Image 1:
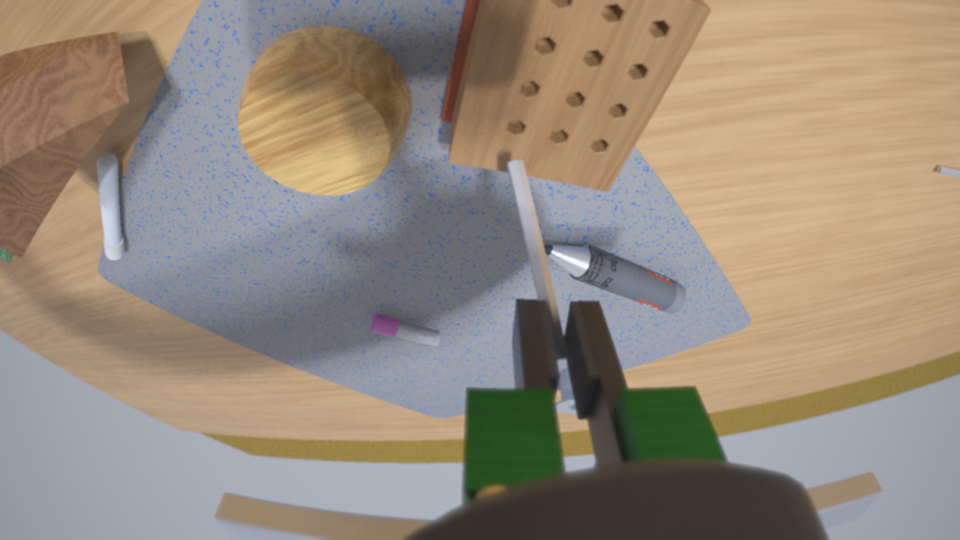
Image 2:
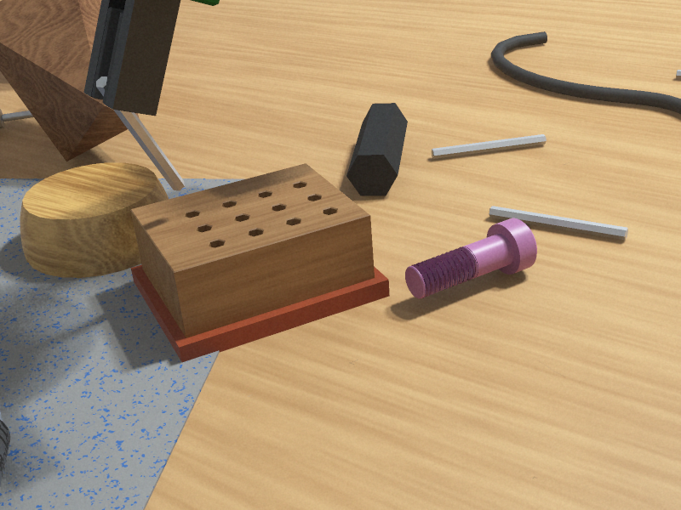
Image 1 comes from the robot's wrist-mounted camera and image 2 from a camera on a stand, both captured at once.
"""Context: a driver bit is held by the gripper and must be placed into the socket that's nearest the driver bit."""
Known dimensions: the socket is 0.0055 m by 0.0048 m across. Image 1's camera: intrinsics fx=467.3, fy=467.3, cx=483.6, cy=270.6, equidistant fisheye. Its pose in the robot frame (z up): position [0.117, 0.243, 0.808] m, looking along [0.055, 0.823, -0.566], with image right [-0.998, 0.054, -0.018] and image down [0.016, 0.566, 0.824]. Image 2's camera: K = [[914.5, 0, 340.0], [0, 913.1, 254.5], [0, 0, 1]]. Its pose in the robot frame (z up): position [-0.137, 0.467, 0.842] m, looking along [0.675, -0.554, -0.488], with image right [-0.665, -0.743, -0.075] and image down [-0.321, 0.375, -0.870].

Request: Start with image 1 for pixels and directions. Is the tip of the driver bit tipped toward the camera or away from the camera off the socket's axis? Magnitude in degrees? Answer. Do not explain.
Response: toward, 28°
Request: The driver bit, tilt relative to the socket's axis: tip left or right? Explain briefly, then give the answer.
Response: Tip at (514, 162)
50 mm back along its center line: (557, 347)
If it were straight, that would be at (519, 330)
The difference has a component of 40.5 px right
At about 4.38 px/mm, that's 40.5 / 4.38 = 9.2 mm
Its rear end leans asin(9.2 / 50) = 11° that way, so its tip points left
=> left
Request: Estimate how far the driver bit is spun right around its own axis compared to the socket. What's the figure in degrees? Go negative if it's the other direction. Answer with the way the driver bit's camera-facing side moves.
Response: -11
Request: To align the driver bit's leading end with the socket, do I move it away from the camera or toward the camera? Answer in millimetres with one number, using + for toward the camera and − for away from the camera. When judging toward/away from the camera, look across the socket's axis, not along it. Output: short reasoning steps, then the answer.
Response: Image 1: tip at (514, 162), socket at (516, 128)
Image 2: tip at (179, 186), socket at (192, 213)
Let g be the gap along the axis, d the offset away from image 1's camera, and s the offset to the right in image 1
s ≈ -0.9 mm
In image 1 it looks 9.0 mm out along the axis: 0.62 g + 0.79 d = 9.0
In image 2 it looks 9.9 mm out along the axis: 0.9 g - 0.22 d - 0.37 s = 9.9
Solving: g = 11.3 mm, d = 2.6 mm
=> 2.6
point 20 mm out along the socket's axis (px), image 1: (518, 177)
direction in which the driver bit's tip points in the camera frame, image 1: [-0.21, -0.97, 0.12]
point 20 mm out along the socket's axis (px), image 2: (182, 160)
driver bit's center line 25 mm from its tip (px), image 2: (145, 140)
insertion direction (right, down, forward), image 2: [0.08, 0.87, 0.49]
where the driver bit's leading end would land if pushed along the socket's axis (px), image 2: (184, 215)
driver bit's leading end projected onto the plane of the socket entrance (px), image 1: (513, 135)
